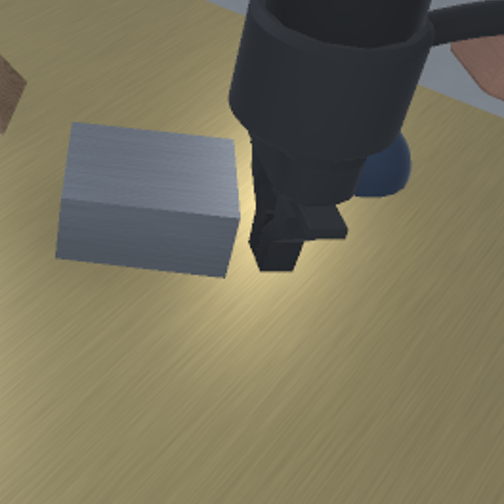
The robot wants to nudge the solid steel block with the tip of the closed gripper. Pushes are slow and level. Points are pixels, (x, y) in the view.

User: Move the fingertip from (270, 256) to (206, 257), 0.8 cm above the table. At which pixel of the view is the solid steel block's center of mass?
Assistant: (146, 197)

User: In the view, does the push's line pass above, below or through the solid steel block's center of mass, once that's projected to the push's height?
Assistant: Below it

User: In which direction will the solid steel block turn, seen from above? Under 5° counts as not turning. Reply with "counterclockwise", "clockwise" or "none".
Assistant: clockwise
